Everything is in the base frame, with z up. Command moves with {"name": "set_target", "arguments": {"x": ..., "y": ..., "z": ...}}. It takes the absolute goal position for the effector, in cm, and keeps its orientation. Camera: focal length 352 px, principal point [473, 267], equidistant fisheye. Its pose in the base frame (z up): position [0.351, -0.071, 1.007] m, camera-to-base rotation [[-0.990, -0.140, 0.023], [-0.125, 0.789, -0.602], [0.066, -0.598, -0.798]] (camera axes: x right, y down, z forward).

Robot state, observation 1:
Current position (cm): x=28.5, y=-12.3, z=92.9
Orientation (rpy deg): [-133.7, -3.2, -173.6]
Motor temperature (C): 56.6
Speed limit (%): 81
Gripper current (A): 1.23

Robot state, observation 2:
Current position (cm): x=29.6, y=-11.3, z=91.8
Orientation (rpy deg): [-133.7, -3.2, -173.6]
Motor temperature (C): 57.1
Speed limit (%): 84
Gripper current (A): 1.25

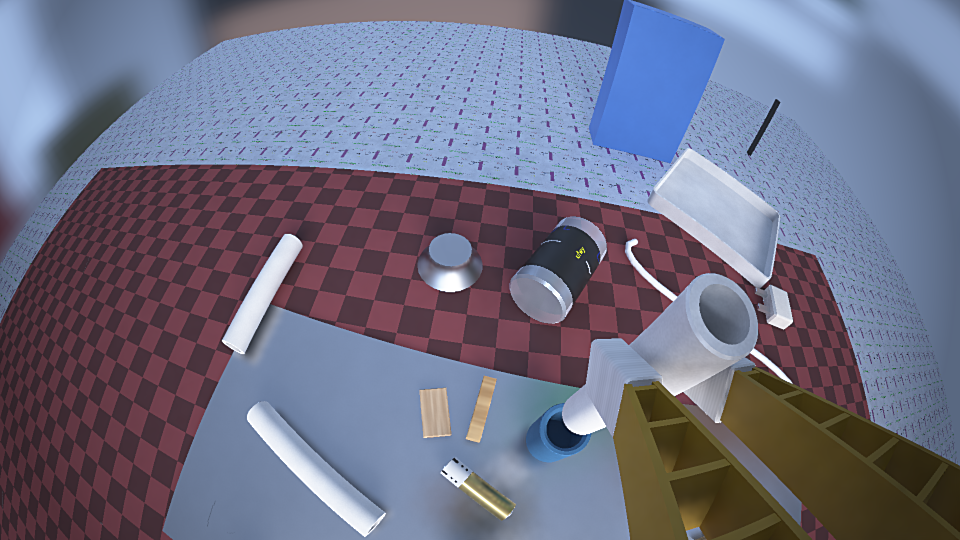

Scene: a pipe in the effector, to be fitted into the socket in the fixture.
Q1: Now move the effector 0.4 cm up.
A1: {"name": "set_target", "arguments": {"x": 29.6, "y": -11.3, "z": 92.2}}

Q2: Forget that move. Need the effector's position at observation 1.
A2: x=28.5, y=-12.3, z=92.9
